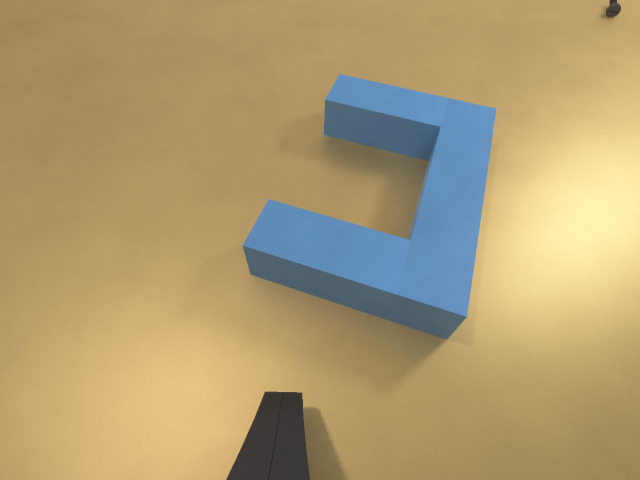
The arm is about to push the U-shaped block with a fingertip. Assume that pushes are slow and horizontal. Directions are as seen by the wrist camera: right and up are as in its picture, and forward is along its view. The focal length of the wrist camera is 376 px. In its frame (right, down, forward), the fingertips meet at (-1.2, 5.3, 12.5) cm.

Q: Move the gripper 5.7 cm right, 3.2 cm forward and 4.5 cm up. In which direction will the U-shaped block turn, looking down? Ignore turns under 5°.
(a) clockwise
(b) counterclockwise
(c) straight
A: b
